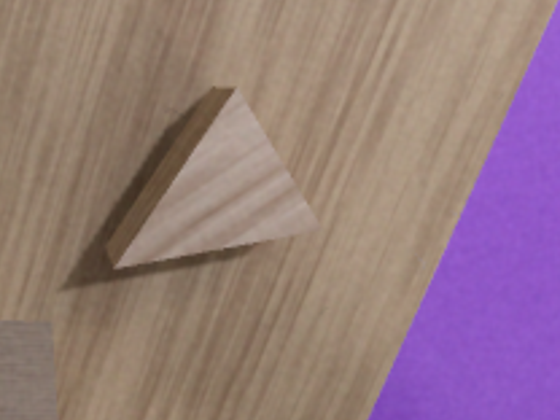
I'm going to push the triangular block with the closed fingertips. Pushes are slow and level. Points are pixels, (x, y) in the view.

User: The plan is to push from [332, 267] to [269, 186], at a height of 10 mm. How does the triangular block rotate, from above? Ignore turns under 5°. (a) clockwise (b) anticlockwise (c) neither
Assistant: b
